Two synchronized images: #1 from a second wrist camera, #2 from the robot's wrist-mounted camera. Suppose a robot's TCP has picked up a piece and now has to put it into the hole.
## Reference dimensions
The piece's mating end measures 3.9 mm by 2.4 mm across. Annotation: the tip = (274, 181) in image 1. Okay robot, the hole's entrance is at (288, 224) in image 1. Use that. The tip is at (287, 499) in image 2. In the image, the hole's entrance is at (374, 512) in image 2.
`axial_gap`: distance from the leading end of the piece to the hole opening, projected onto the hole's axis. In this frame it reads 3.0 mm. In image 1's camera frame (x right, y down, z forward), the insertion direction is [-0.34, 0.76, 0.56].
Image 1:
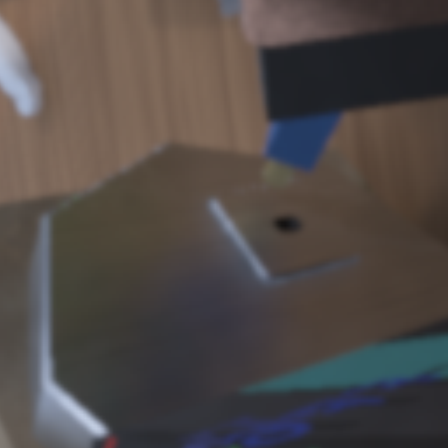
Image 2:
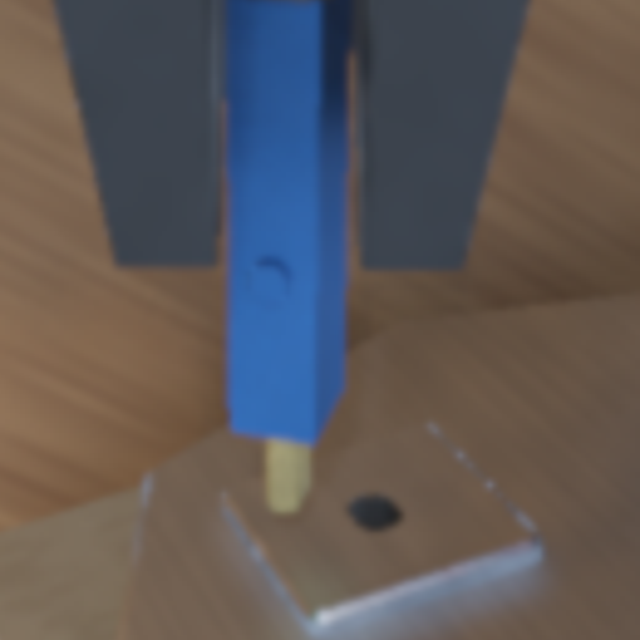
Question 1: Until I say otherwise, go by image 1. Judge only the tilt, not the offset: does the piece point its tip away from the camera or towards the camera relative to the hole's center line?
away

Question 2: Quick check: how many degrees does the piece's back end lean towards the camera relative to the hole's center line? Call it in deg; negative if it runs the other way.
9

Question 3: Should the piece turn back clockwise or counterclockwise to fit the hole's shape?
counterclockwise

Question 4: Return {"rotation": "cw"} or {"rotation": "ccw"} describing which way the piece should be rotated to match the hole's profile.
{"rotation": "ccw"}

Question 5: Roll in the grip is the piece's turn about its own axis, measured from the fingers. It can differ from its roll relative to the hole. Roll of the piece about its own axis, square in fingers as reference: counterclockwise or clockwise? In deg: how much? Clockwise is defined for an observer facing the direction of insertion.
Hard to tell from this view: probably between 35° clockwise and 7° clockwise. I'd look again from closer, or from another side.

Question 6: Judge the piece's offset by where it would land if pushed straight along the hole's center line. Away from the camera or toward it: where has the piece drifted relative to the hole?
Away from it

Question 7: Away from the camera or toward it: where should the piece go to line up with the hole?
Toward it

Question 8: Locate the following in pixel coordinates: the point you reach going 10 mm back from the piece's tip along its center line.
(298, 134)

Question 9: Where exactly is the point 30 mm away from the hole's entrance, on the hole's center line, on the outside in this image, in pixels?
(370, 50)

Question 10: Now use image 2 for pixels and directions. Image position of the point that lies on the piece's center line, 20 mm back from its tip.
(289, 215)

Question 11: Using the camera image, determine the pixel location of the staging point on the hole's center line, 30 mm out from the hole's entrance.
(308, 79)

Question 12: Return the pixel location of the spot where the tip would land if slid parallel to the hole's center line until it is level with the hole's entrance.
(294, 538)

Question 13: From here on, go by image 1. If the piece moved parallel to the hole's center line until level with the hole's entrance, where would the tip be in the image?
(267, 196)
